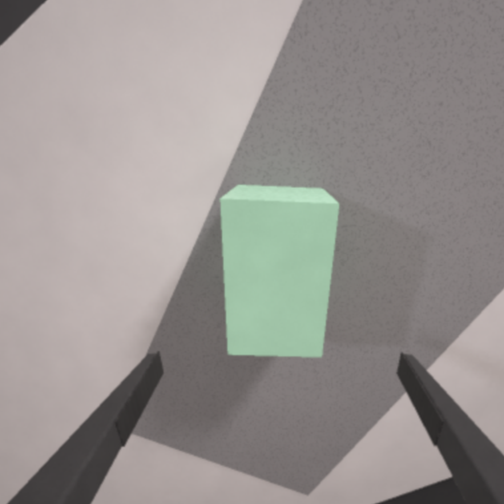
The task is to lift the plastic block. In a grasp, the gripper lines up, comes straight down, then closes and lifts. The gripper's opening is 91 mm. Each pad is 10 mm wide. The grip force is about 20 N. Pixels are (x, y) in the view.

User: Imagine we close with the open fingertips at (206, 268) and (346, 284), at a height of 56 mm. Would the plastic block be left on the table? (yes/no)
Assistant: no
